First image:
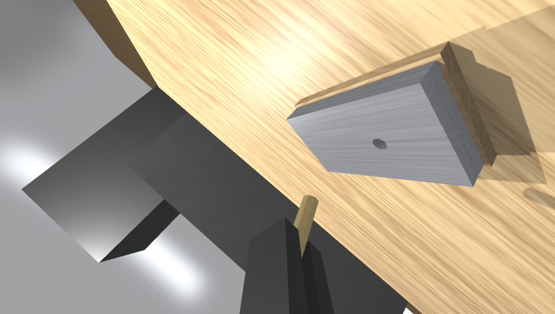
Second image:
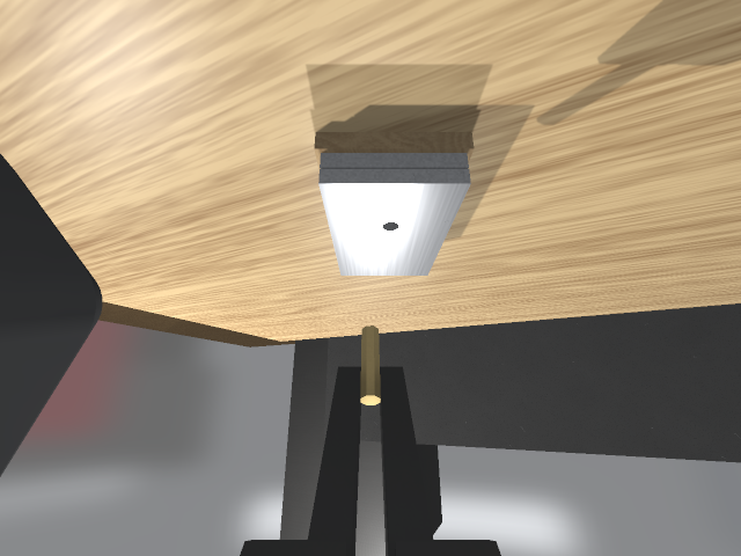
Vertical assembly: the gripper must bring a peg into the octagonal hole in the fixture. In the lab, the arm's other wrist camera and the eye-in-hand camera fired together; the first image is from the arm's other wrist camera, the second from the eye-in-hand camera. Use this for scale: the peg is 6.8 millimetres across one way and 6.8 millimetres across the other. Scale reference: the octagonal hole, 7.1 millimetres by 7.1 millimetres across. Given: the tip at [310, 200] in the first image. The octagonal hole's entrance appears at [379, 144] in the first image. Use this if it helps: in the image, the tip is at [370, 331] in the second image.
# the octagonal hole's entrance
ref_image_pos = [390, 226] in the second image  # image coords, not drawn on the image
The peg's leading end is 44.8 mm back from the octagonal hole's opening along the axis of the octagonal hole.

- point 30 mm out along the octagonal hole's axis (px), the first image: [347, 189]
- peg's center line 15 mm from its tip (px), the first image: [301, 229]
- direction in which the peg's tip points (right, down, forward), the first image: [0.35, -0.64, 0.68]
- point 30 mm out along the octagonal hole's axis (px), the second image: [392, 292]
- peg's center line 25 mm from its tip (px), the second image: [370, 388]
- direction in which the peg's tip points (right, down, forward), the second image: [0.00, -0.69, 0.73]
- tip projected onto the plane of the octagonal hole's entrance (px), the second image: [370, 232]
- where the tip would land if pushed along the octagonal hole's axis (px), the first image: [362, 131]
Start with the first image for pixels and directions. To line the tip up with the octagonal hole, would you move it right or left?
right
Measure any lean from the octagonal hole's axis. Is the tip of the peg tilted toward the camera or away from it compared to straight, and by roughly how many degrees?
Away from the camera, 22°
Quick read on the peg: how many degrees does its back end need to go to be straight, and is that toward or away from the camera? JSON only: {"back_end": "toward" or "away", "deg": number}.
{"back_end": "away", "deg": 22}
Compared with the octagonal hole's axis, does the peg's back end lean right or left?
right
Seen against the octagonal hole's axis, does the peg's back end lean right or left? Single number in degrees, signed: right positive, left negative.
16
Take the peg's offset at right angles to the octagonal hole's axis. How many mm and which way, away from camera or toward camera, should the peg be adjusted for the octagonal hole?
1 mm away from the camera.
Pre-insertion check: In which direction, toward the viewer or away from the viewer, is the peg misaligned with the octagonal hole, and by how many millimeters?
Toward the viewer, 1 mm
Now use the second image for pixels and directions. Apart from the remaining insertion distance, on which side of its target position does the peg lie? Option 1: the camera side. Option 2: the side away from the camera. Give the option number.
2
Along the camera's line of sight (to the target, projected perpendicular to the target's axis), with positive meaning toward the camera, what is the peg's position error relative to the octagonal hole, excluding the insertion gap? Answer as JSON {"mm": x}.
{"mm": -5}
